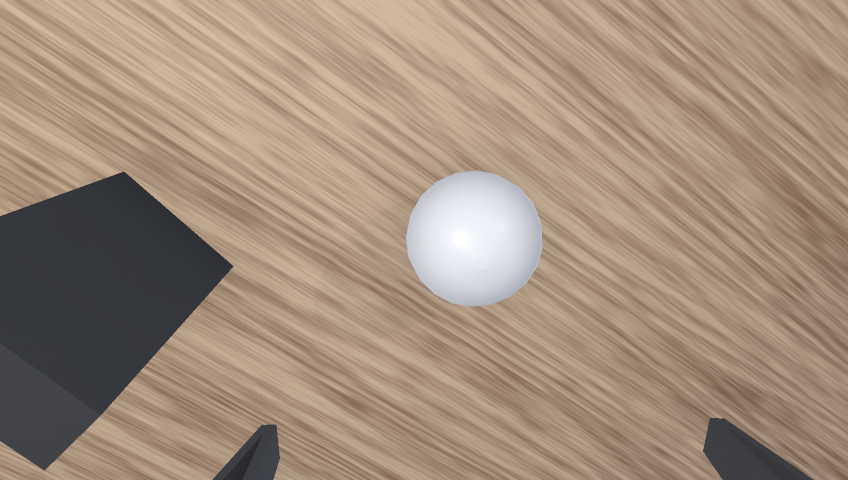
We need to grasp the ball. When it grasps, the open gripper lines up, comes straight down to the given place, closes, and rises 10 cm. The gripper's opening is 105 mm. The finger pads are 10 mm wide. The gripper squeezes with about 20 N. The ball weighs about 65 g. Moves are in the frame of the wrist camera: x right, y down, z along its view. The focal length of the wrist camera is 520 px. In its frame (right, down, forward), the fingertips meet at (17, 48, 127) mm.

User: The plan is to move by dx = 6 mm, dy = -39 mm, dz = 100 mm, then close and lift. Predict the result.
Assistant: It's held firmly, and lifts cleanly.

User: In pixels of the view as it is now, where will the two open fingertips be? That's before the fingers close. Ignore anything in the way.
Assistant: (357, 263) and (596, 261)
